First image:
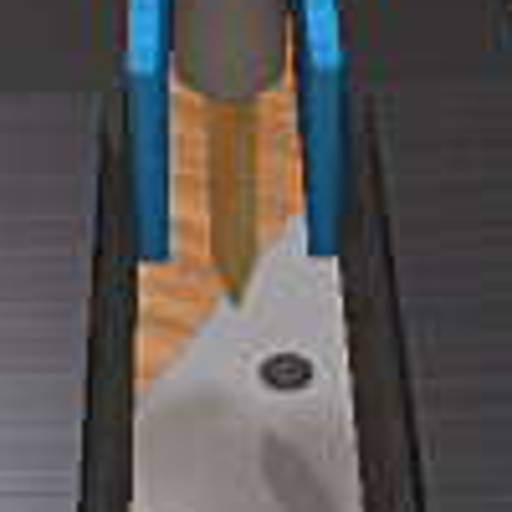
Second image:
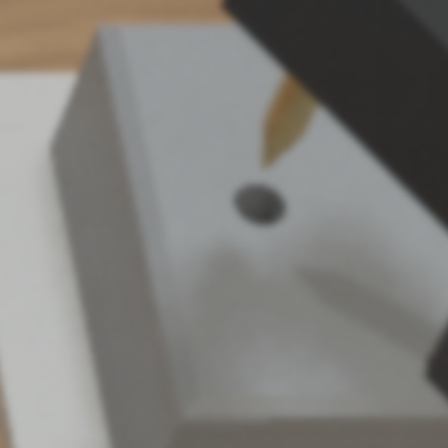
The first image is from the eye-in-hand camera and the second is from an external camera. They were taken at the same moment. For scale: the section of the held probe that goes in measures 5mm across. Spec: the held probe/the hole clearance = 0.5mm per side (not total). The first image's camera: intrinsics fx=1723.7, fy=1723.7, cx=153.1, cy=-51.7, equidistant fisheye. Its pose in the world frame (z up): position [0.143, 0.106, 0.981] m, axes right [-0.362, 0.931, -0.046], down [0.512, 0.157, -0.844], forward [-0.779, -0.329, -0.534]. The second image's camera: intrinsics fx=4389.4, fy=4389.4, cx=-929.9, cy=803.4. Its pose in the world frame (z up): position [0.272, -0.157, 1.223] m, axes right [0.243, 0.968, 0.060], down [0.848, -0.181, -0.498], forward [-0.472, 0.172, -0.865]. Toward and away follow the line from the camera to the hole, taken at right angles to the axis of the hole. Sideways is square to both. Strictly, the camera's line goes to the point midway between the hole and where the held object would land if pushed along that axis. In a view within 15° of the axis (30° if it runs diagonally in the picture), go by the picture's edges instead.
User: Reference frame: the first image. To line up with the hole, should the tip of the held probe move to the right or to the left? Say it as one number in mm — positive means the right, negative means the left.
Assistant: 5.3
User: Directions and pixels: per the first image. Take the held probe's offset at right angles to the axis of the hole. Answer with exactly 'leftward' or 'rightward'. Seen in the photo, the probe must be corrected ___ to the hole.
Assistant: rightward
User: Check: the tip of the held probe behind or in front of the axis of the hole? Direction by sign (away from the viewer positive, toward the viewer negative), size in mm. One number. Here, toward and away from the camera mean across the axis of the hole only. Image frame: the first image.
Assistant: -1.5
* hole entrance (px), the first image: (286, 372)
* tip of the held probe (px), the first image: (236, 307)
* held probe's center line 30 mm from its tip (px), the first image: (230, 76)
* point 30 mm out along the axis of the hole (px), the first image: (287, 161)
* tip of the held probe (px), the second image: (264, 167)
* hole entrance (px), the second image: (259, 204)
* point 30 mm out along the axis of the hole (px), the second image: (344, 28)
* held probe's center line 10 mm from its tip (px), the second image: (291, 108)
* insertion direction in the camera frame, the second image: [-0.06, 0.50, 0.86]
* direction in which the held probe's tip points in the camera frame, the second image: [-0.06, 0.50, 0.86]
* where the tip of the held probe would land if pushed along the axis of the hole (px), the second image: (232, 233)
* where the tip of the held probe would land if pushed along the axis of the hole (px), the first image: (237, 383)
